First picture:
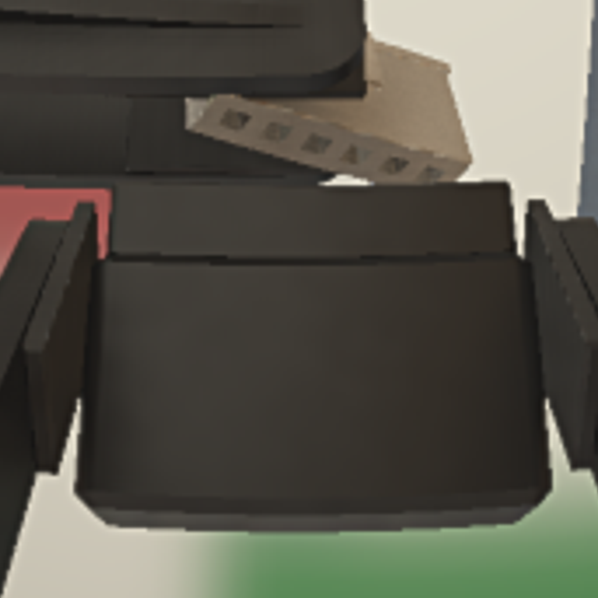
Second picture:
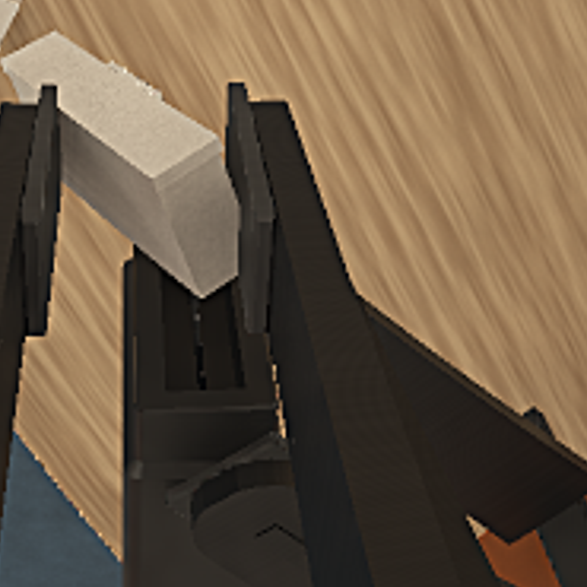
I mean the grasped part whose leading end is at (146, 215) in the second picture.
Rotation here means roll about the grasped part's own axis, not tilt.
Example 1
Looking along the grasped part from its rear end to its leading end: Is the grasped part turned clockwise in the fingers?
No
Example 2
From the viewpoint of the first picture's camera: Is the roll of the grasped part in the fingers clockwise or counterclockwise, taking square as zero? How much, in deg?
31° clockwise
